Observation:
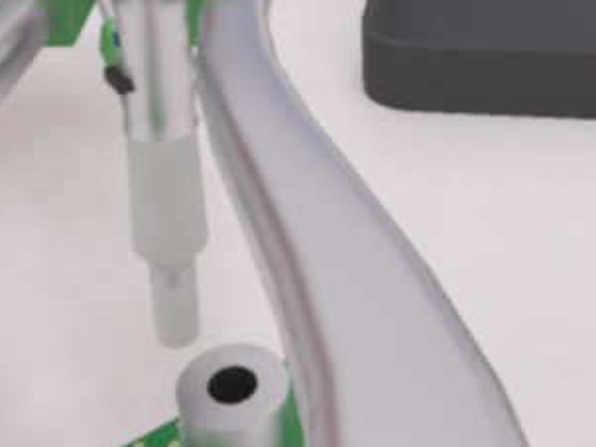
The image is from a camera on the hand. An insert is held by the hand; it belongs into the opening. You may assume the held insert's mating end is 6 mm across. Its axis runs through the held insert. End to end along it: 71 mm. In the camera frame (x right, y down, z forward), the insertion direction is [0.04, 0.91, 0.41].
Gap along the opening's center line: 7 mm
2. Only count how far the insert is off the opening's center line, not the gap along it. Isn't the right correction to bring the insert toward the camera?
Yes
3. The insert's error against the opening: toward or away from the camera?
Away
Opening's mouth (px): x=232, y=384
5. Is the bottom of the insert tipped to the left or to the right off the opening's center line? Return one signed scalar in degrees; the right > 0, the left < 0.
-2
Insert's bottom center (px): x=177, y=332
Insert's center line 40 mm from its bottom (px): x=156, y=65
